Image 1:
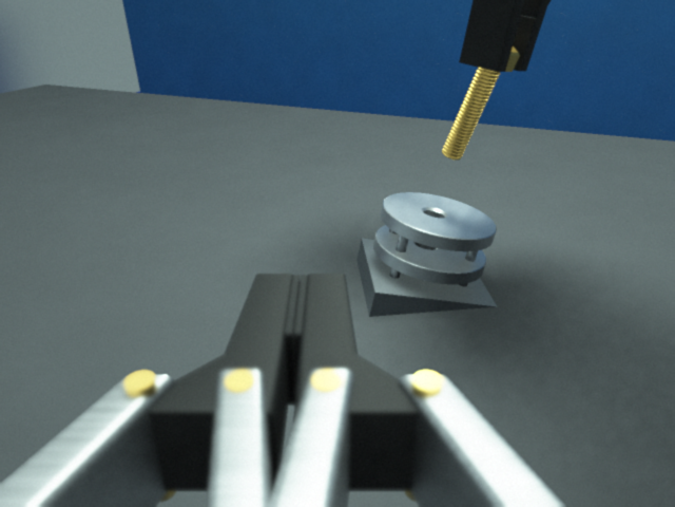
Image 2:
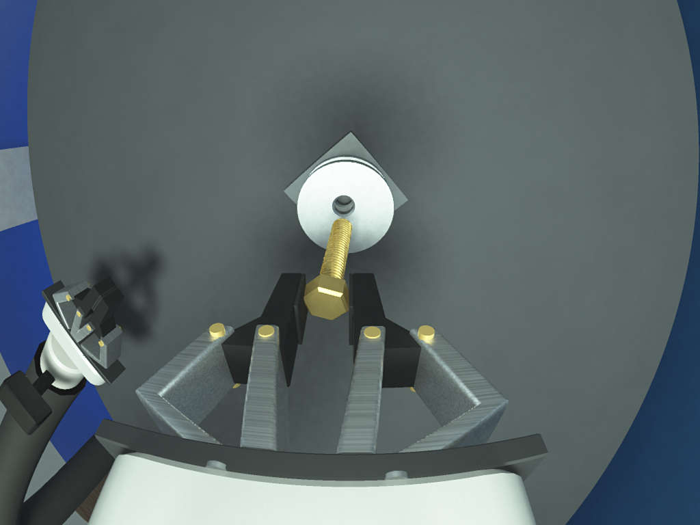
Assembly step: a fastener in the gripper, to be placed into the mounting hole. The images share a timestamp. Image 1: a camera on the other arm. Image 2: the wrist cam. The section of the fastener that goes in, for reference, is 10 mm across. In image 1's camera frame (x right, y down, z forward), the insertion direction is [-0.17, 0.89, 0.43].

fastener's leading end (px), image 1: (451, 155)
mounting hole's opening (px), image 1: (434, 212)
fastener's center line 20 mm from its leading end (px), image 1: (468, 116)
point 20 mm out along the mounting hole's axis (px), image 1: (444, 173)
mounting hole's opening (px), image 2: (343, 206)
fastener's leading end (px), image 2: (342, 226)
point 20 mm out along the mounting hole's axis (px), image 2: (342, 218)
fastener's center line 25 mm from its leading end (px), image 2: (335, 258)
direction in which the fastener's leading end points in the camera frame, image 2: [0.10, -0.64, 0.76]
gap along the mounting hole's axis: 30 mm
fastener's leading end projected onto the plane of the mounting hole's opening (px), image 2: (343, 207)
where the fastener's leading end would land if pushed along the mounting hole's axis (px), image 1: (435, 213)

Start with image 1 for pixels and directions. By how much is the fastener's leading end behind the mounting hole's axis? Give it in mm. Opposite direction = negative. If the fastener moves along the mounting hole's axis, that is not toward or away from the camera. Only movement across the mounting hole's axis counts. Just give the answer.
0

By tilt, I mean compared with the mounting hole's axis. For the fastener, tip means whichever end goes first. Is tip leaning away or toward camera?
away

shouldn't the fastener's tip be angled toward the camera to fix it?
yes

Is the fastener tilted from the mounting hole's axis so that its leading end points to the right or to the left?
left

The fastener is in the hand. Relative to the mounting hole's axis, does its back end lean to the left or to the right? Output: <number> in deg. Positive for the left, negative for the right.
-8.6

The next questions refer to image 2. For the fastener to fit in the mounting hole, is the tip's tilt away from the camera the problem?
No
